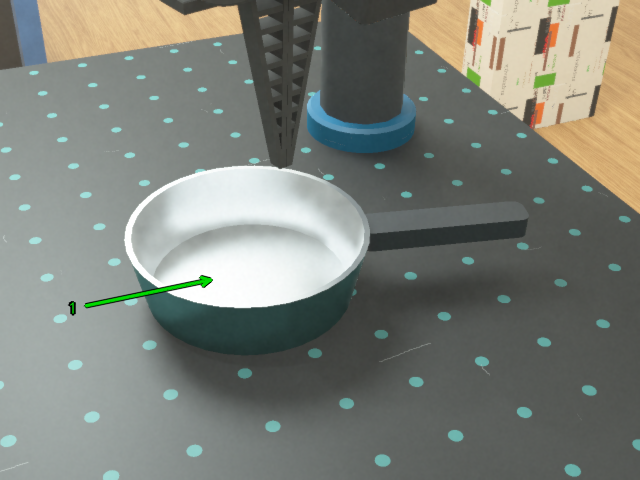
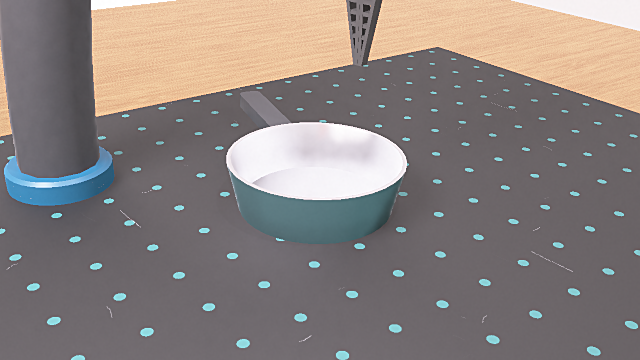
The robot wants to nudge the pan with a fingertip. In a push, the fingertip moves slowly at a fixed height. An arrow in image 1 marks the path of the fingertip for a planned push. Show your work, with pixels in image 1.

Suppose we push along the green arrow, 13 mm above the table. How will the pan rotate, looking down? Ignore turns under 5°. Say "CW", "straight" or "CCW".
Center of mass: (261, 265)
Path: (86, 305) to (210, 279)
Looking along the push, its line passes 1 mm right of the center of mass.
That leaves almost no lever to turn it.
Answer: straight
